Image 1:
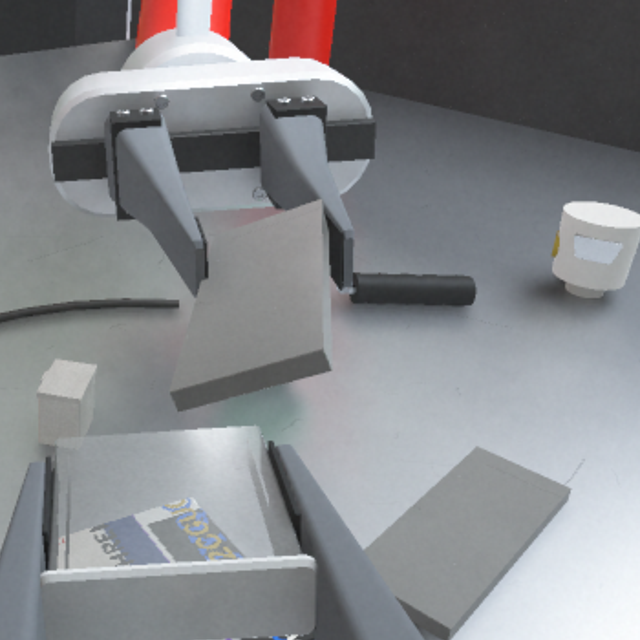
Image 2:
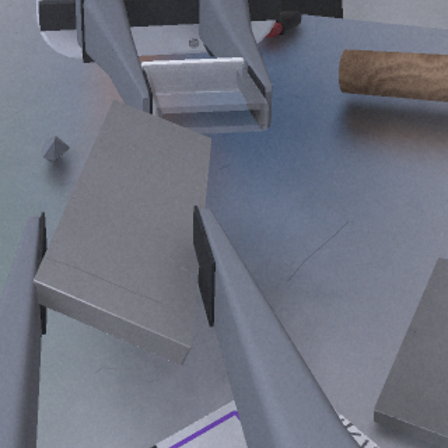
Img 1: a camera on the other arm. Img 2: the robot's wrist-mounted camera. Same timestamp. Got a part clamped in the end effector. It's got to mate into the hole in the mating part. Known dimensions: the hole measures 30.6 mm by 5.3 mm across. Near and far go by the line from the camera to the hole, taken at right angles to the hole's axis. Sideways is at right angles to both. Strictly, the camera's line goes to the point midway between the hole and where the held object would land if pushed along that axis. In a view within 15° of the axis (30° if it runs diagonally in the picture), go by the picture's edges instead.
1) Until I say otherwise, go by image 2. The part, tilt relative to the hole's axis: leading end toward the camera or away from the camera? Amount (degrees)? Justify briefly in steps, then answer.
Leading end at [159, 125]
50 mm back along its center line: [134, 220]
If it were straight, that would be at [187, 224]
The difference has a component of 17.6 px toward the camera
At about 3.88 px/mm, that's 17.6 / 3.88 = 4.5 mm
Its back end leans asin(4.5 / 50) = 5° that way, so its leading end points away from the camera
Answer: away, 5°

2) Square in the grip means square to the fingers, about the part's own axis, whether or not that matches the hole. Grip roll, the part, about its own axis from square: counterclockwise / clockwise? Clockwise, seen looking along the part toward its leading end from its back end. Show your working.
Across its leading end, its midline runs from [111, 105] to [208, 144]
Square in the fingers, that would run from [108, 122] to [212, 128]
So it's rolled about 21° clockwise
Answer: clockwise

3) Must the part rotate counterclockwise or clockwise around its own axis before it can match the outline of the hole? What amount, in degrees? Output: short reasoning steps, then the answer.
Across its leading end, its midline runs from [111, 105] to [208, 144]
Matched to the hole, that would run from [108, 122] to [212, 128]
So it's rolled about 21° clockwise
Answer: counterclockwise, 21°

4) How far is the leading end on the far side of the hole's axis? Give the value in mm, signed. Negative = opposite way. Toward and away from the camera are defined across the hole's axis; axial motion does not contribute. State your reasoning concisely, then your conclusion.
Image 2: leading end at [159, 125], hole at [211, 119]
Image 1: leading end at [248, 382], hole at [158, 456]
Let g be the gap along the axis, d the offset away from image 2's camera, and s the offset to the right in image 2
s ≈ -15.1 mm
In image 2 it looks -4.3 mm out along the axis: 0.47 g + 0.88 d + 0.06 s = -4.3
In image 1 it looks 11.2 mm out along the axis: 0.55 g - 0.77 d + 0.32 s = 11.2
Solving: g = 13.6 mm, d = -11.1 mm
Answer: -11.1

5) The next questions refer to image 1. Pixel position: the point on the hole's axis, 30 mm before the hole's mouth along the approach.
[147, 373]

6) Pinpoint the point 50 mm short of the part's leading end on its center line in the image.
[263, 274]

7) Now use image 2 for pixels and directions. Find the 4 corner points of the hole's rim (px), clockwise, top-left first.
[162, 113], [261, 109], [260, 124], [162, 129]

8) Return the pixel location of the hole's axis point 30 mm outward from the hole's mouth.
[233, 167]

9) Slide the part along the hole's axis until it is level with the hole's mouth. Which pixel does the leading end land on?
[154, 105]

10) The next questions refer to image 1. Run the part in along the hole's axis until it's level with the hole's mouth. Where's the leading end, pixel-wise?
[261, 421]
